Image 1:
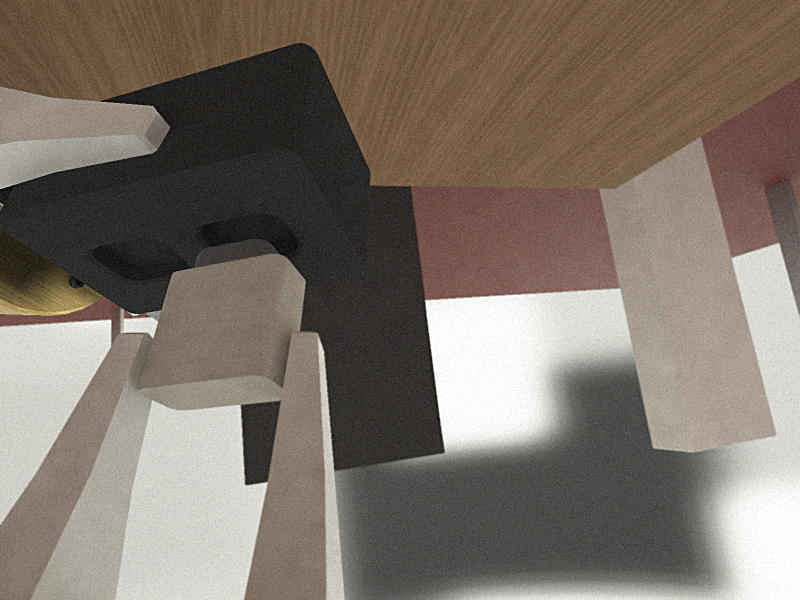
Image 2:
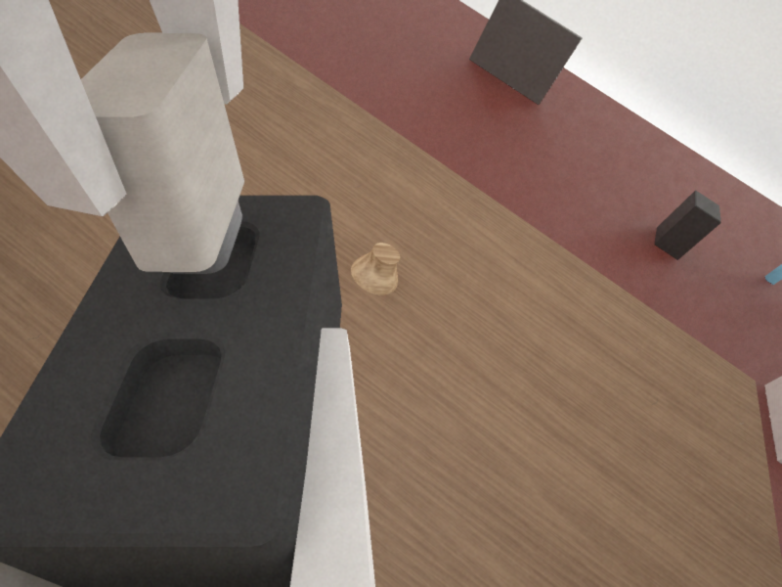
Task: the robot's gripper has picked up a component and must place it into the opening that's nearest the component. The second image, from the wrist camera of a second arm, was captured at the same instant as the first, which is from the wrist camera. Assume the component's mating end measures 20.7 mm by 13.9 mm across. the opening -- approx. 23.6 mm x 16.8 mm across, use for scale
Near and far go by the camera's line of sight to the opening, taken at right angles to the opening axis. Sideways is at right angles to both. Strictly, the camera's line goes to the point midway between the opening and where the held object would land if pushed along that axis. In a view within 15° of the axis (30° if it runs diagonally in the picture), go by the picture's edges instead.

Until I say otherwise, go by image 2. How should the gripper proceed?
It's lined up and straight, so push it straight in.
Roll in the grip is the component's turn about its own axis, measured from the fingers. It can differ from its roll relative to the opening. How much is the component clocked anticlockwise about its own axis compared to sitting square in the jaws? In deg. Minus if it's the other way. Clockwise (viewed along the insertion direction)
15.5
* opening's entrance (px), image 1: (249, 242)
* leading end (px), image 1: (243, 258)
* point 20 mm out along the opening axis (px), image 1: (236, 307)
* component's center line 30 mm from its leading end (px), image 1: (221, 367)
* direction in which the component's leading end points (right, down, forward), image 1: [0.00, -0.85, 0.52]
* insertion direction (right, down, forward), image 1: [0.00, -0.85, 0.53]
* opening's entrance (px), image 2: (212, 256)
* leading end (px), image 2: (204, 241)
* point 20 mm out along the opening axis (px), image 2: (183, 181)
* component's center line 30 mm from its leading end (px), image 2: (153, 107)
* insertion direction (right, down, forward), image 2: [0.00, 0.67, 0.74]
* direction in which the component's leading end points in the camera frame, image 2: [-0.01, 0.67, 0.74]
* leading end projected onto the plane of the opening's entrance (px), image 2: (211, 259)
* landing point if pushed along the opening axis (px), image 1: (247, 242)
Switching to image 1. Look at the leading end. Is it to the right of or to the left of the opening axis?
left
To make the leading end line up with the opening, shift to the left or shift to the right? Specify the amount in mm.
right, 0.6 mm
